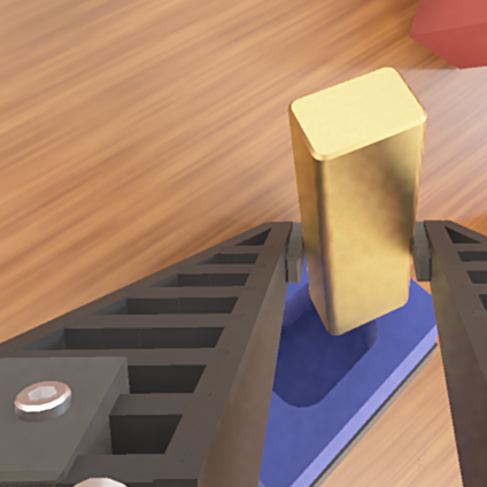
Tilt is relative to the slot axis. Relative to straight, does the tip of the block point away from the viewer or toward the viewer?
toward
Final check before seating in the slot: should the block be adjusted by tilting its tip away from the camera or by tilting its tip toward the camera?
It should be adjusted by tilting its tip 2° away from the camera.
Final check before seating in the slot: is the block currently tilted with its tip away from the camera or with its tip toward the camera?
It is tilted with its tip 2° toward the camera.
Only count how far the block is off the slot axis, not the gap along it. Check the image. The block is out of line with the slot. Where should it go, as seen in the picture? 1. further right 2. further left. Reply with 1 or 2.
2
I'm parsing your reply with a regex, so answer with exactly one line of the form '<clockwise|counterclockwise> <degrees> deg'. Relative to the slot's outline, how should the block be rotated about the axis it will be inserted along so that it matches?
counterclockwise 22 deg
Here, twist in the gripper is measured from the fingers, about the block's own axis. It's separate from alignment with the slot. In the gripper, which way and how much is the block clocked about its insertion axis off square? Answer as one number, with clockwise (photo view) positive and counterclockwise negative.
-25°
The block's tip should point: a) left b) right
a
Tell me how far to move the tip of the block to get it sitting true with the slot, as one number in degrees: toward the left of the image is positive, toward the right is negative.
5°
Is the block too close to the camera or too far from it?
Too far
